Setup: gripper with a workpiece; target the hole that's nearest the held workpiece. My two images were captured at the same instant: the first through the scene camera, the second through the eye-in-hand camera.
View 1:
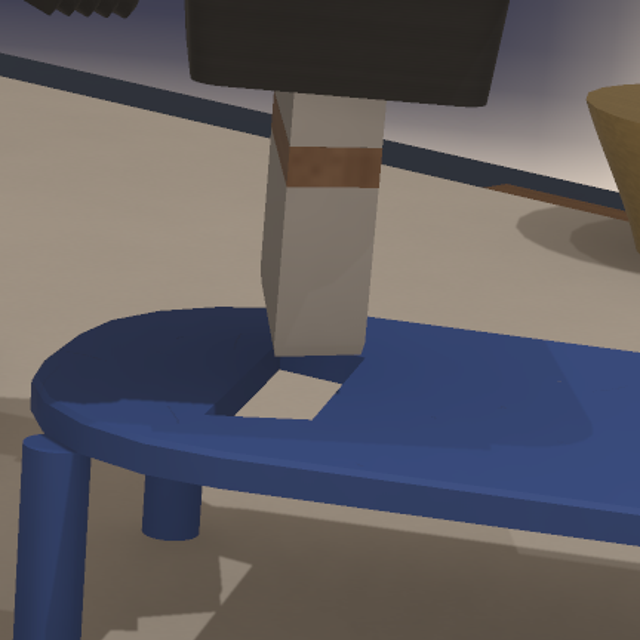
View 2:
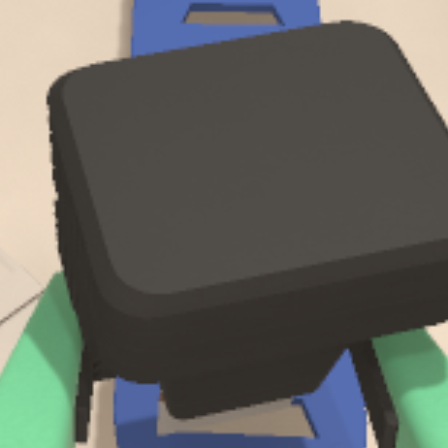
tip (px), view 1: (310, 321)
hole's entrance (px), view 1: (292, 380)
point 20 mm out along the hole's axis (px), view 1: (312, 129)
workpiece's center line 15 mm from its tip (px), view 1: (325, 137)
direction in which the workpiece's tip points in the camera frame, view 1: [-0.11, 0.95, 0.28]
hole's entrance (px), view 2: (247, 415)
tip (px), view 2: (217, 405)
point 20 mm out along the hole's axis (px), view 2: (259, 360)
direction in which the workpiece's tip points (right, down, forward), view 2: [0.03, 0.61, 0.79]
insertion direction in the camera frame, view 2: [0.04, 0.61, 0.80]
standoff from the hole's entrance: 4 mm
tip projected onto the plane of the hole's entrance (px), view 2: (216, 414)
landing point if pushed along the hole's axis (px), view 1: (306, 363)

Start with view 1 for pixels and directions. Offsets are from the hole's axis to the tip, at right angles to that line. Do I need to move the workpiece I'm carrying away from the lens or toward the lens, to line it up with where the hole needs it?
I need to move it toward the lens.

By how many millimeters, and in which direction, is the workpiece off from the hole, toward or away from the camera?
6 mm away from the camera

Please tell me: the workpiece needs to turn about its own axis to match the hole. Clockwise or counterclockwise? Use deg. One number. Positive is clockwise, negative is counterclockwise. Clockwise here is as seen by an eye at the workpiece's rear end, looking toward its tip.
16

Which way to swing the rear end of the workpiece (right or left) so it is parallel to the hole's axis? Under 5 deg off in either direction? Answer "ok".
ok

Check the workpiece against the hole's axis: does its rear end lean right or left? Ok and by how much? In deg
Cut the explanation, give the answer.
0 deg

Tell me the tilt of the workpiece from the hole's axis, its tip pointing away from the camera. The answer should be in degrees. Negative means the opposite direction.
0
